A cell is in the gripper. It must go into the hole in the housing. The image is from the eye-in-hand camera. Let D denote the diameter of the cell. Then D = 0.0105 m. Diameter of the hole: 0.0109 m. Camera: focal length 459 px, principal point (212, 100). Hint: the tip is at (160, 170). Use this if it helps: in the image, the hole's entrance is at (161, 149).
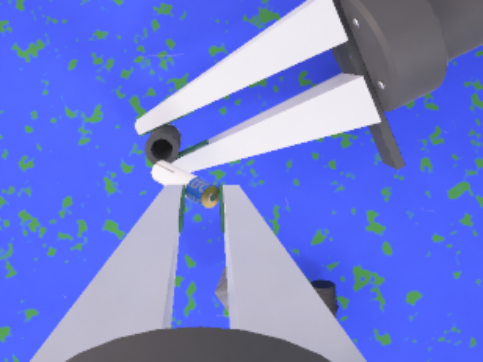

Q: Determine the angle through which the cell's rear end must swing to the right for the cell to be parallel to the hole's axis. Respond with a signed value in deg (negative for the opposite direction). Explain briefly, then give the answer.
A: Tip at (160, 170)
30 mm back along its center line: (193, 187)
If it were straight, that would be at (154, 191)
The difference has a component of 36.1 px to the right
At about 2.29 px/mm, that's 36.1 / 2.29 = 15.8 mm
Its rear end leans asin(15.8 / 30) = 32° that way, so its tip points to the left
Answer: -32
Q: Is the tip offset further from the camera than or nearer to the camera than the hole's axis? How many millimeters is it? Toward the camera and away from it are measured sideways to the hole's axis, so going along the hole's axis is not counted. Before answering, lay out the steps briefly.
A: Tip at (160, 170), hole at (161, 149)
Gap along the axis ≈ 2.8 mm
Pushed straight in, it lands at (161, 169)
Its miss has a component of 18.8 px further from the camera
Scale that way ≈ 1.94 px/mm
Offset = 18.8 / 1.94 = 9.7 mm
Answer: Further, 9.7 mm
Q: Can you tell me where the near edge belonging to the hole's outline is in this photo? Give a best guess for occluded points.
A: (165, 139)
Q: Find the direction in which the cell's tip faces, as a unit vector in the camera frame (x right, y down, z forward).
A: [-0.57, -0.12, 0.81]
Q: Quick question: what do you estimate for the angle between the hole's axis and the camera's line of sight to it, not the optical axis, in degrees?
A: 15°
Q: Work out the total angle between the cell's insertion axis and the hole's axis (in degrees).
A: 34°
